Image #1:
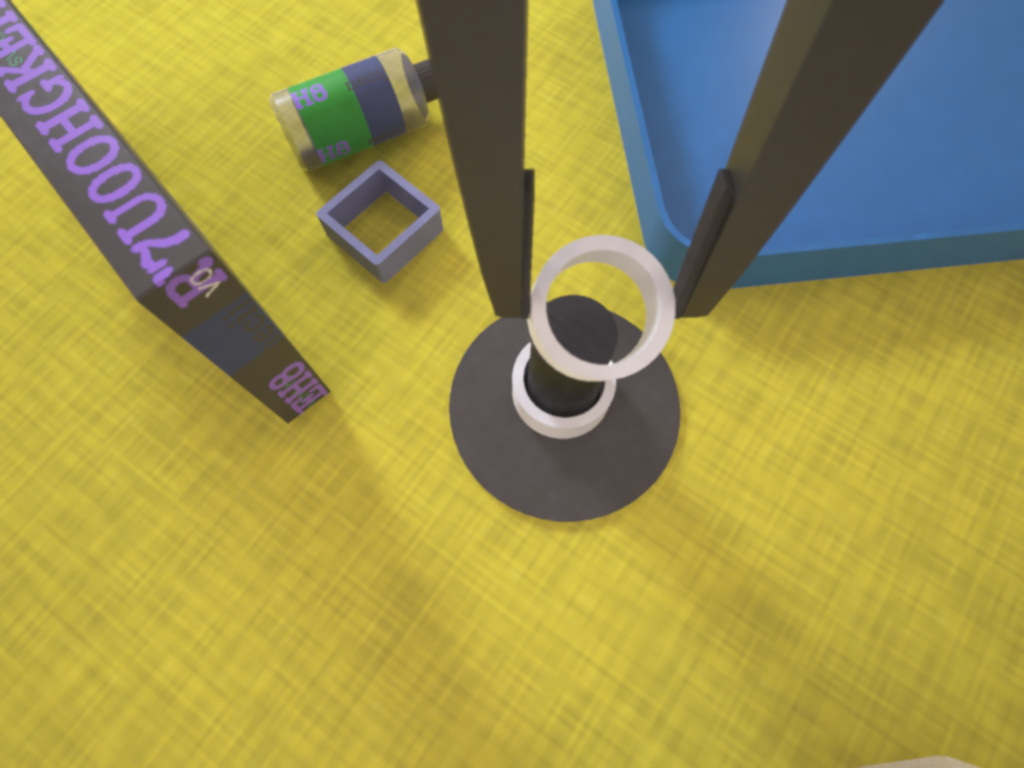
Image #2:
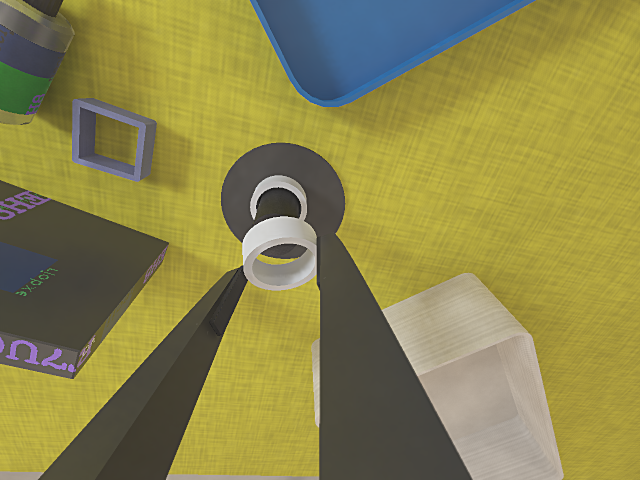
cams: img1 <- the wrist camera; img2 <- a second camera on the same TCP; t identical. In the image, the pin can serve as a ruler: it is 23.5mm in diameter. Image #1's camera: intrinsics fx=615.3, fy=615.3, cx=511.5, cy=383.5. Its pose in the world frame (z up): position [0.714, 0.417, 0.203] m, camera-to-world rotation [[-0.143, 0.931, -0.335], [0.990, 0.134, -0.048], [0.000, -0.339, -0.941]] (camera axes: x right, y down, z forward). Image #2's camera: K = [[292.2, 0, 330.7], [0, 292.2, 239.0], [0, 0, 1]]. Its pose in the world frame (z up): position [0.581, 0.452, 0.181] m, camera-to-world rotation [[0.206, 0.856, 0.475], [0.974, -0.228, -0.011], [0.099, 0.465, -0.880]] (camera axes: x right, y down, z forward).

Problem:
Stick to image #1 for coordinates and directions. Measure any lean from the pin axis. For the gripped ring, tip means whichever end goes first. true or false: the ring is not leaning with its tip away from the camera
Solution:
false
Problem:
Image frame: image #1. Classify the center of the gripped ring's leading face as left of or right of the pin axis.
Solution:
Right
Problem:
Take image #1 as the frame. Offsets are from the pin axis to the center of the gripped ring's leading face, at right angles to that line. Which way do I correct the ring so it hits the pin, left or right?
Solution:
left
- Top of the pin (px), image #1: [574, 333]
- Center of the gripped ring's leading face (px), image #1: [593, 314]
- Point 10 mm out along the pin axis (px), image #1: [578, 316]
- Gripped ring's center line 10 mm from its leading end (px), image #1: [601, 309]
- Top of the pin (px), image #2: [274, 235]
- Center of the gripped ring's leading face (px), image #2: [280, 244]
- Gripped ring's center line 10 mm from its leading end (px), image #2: [283, 260]
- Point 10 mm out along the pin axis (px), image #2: [273, 245]
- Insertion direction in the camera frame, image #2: [-0.10, -0.46, 0.88]
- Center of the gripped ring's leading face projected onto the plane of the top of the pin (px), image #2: [281, 233]
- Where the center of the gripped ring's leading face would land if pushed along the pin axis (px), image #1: [588, 334]
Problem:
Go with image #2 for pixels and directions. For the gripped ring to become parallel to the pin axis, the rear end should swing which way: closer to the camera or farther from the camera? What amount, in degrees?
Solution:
15° closer
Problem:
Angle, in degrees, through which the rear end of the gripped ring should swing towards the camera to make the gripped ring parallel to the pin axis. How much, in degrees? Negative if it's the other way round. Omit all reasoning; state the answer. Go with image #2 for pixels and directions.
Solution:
15
